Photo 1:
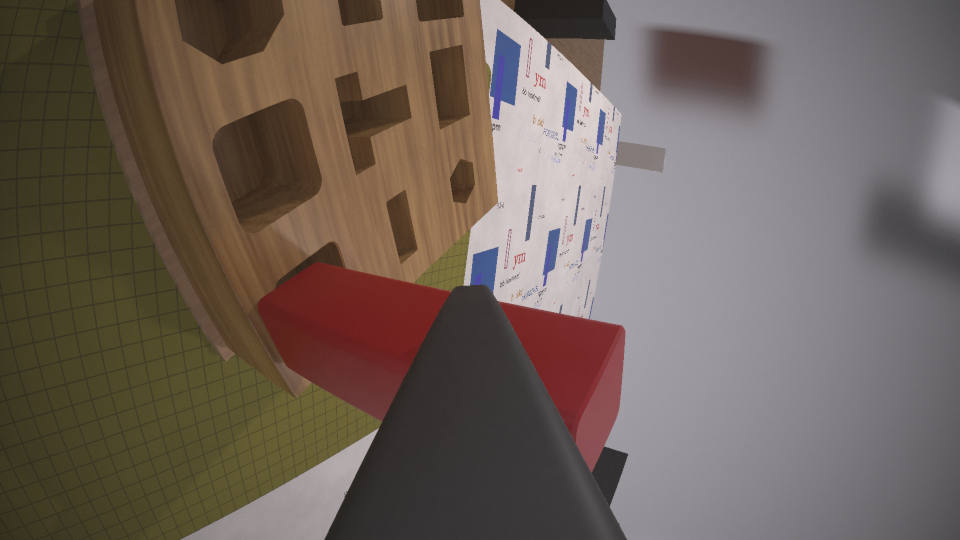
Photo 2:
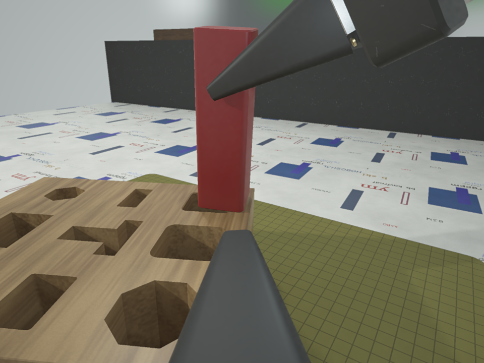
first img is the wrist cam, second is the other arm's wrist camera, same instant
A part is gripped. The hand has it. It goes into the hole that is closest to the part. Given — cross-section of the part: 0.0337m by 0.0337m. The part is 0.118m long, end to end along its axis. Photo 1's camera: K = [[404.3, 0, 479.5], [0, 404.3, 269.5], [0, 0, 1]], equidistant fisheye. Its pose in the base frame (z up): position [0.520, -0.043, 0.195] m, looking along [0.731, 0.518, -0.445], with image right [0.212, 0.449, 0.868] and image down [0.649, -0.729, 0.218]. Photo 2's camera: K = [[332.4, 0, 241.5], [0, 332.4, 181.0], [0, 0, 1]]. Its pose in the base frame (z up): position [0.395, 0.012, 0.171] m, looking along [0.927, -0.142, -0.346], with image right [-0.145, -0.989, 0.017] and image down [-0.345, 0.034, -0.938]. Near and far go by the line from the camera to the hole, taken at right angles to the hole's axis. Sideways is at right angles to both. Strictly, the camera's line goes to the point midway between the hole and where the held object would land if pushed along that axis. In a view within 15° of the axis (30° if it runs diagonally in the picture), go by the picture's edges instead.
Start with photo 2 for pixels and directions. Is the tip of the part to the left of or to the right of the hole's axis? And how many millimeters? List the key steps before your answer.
Leading end at (224, 199), hole at (209, 201)
Gap along the axis ≈ 2.6 mm
Pushed straight in, it lands at (224, 202)
Its miss has a component of 15.4 px to the right
Scale that way ≈ 1.32 px/mm
Offset = 15.4 / 1.32 = 11.7 mm
=> Right, 11.7 mm
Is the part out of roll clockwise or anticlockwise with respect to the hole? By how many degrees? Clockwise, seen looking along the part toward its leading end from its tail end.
Clockwise, 4°
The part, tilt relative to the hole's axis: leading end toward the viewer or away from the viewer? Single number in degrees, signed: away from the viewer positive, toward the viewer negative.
+7
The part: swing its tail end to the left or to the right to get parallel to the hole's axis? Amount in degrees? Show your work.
Leading end at (224, 199)
50 mm back along its center line: (225, 136)
If it were straight, that would be at (224, 134)
The difference has a component of 0.8 px to the right
At about 1.44 px/mm, that's 0.8 / 1.44 = 0.6 mm
Its tail end leans asin(0.6 / 50) = 1° that way, so its leading end points to the left
=> Left, 1°
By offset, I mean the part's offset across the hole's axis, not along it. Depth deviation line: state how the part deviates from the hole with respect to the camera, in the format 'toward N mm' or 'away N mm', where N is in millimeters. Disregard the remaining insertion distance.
toward 1.4 mm
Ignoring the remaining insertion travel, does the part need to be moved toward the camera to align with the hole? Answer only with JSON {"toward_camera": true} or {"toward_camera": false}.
{"toward_camera": false}
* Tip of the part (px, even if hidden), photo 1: (303, 315)
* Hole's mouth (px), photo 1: (318, 295)
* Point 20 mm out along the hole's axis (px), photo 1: (351, 309)
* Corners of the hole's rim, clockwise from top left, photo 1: (272, 286), (335, 238), (357, 303), (304, 351)
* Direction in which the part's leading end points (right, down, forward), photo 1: [-0.83, -0.14, 0.53]
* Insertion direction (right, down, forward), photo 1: [-0.87, -0.22, 0.45]
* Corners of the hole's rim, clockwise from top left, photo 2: (192, 192), (234, 194), (228, 213), (180, 210)
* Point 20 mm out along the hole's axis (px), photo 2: (209, 177)
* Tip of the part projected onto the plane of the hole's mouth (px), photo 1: (299, 313)
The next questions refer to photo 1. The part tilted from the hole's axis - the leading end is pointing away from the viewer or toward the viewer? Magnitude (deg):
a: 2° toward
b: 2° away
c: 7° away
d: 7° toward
c
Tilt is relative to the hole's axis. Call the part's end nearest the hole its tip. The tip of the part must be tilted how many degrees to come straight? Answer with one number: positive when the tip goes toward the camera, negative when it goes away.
+7°
